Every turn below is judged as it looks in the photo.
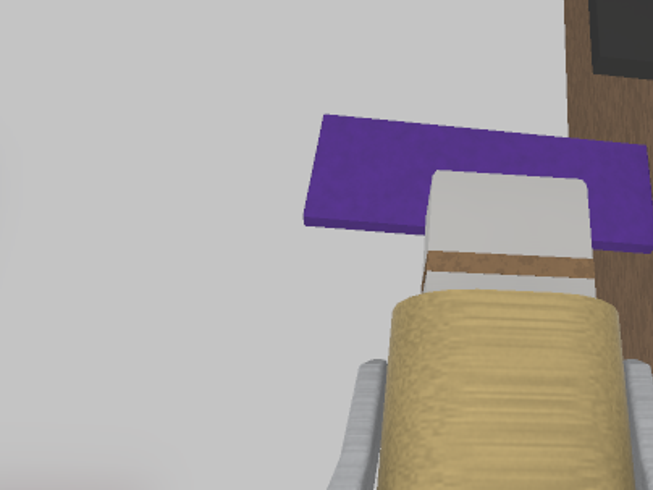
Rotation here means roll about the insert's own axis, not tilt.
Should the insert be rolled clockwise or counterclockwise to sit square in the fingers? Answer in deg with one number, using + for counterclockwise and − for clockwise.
8.7
